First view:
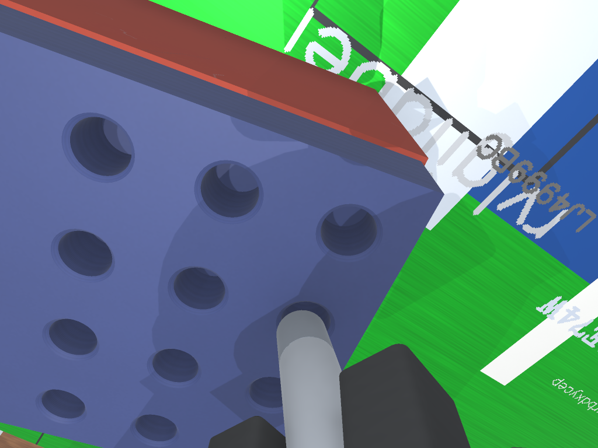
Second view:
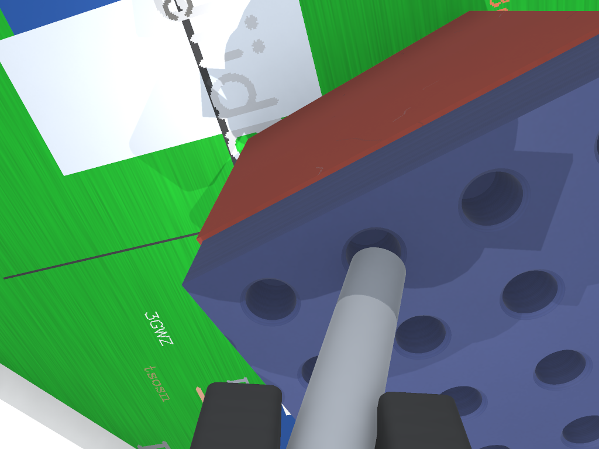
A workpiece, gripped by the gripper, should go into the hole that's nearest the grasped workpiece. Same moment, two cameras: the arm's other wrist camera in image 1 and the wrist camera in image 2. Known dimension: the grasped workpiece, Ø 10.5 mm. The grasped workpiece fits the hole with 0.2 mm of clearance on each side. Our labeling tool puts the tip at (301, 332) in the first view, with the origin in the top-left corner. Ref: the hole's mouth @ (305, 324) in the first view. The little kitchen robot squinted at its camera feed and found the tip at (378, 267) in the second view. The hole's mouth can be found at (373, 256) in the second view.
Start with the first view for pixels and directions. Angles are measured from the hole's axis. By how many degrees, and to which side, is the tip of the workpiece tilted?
7° to the left

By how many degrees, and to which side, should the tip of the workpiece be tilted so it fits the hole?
7° to the right

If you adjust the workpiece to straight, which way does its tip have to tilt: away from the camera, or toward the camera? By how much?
Toward the camera, 17 degrees

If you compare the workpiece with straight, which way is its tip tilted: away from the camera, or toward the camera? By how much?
Away from the camera, 17 degrees

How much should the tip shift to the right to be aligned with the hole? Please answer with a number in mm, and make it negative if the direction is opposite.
+0.9

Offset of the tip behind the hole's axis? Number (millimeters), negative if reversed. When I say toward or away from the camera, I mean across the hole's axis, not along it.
-0.3
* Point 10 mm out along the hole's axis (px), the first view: (304, 358)
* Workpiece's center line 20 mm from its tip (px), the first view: (313, 385)
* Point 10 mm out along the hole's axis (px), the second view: (381, 286)
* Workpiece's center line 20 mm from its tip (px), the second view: (356, 351)
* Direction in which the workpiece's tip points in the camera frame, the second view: [0.31, -0.56, 0.77]
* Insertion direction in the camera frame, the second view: [0.03, -0.45, 0.89]
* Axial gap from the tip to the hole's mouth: 3.0 mm
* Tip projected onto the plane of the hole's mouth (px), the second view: (376, 259)
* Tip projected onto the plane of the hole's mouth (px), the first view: (301, 323)
